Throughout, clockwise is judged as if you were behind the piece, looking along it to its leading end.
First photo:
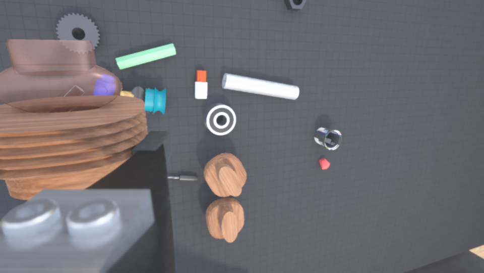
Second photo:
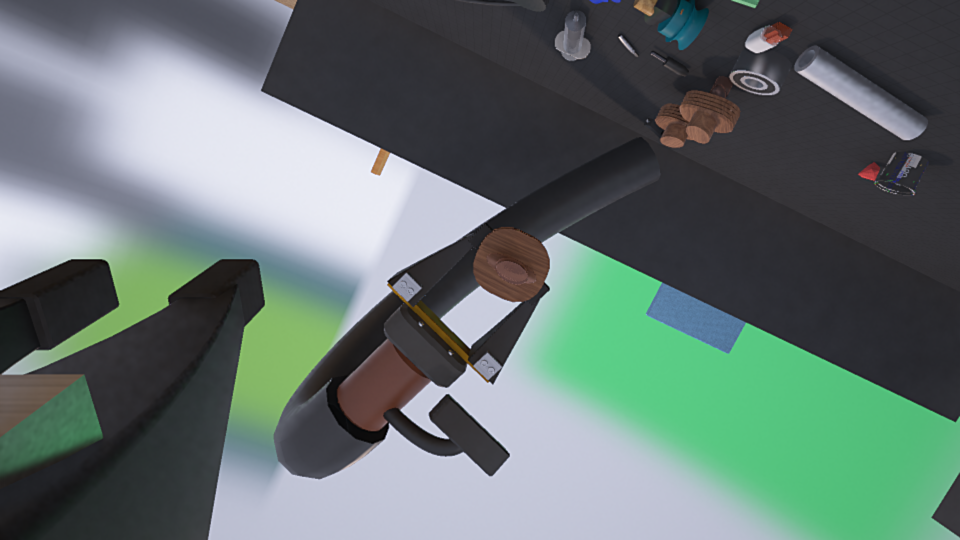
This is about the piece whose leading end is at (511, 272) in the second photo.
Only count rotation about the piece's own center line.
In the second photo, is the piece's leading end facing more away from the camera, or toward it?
toward
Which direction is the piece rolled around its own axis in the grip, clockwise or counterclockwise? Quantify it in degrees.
clockwise, 19°
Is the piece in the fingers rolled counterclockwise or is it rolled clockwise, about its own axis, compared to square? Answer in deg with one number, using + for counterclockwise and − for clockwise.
-19
